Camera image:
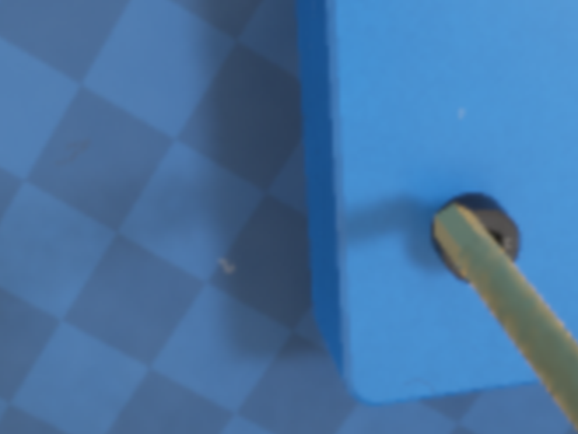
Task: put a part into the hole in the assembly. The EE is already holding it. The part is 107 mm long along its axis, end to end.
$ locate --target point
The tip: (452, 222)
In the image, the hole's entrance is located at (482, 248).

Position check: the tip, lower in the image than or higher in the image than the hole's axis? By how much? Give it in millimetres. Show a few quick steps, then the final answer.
Tip at (452, 222), hole at (482, 248)
Gap along the axis ≈ 0.2 mm
Pushed straight in, it lands at (451, 222)
Its miss has a component of 26.7 px toward the top of the picture
Scale that way ≈ 9.96 px/mm
Offset = 26.7 / 9.96 = 2.7 mm
Answer: 2.7 mm higher
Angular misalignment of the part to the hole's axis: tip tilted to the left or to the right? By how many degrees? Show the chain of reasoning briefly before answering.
Tip at (452, 222)
30 mm back along its center line: (543, 341)
If it were straight, that would be at (539, 341)
The difference has a component of 3.7 px to the right
At about 12.06 px/mm, that's 3.7 / 12.06 = 0.3 mm
Its tail end leans asin(0.3 / 30) = 1° that way, so its tip points to the left
Answer: 1° left
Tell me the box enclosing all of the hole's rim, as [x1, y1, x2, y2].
[462, 227, 502, 269]
